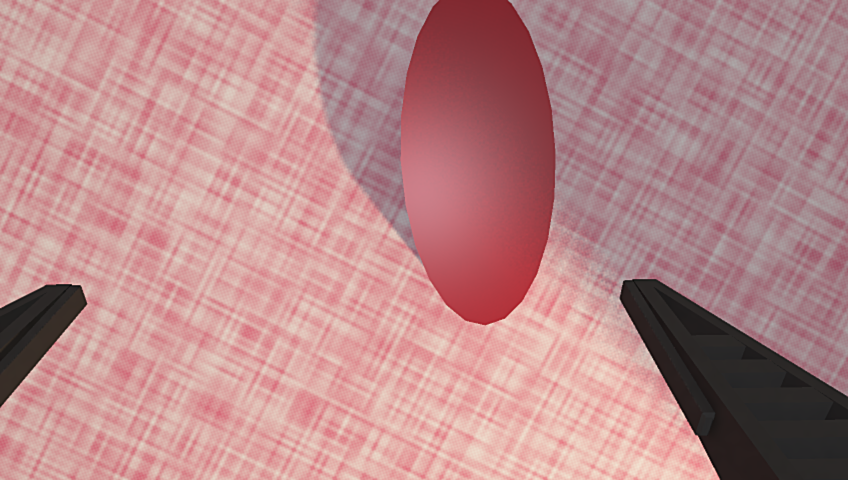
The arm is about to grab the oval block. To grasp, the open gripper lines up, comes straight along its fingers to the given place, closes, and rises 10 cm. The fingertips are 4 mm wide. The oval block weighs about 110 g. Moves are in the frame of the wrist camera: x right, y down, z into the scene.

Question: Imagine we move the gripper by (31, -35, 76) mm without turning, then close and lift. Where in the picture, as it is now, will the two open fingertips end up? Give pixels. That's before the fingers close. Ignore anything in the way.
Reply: (333, 158) and (636, 156)

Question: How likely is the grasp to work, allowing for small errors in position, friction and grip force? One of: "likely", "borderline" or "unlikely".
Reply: likely
